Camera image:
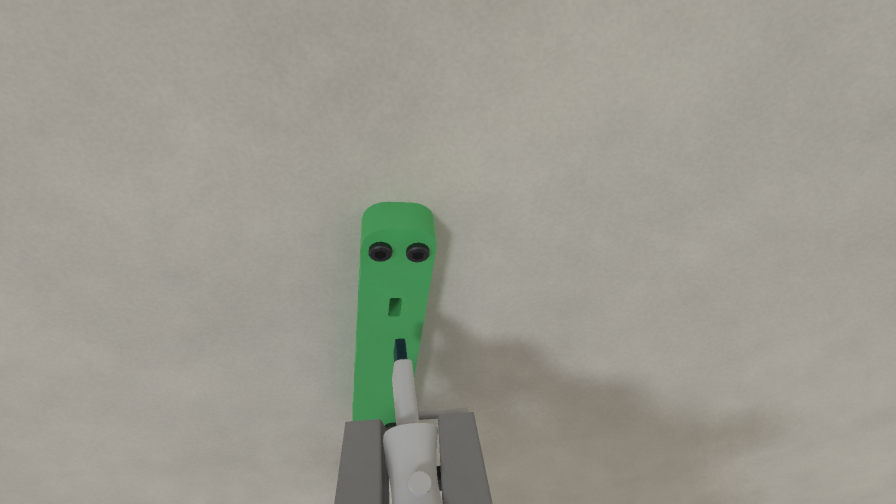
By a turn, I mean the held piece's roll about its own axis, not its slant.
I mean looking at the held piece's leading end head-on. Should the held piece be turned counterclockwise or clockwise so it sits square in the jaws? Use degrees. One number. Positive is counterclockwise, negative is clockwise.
-11
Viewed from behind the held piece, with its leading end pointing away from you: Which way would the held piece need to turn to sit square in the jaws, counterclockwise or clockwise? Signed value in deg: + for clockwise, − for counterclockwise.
-11
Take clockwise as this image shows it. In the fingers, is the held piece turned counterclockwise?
no
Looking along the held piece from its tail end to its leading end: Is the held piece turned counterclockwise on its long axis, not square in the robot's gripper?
no
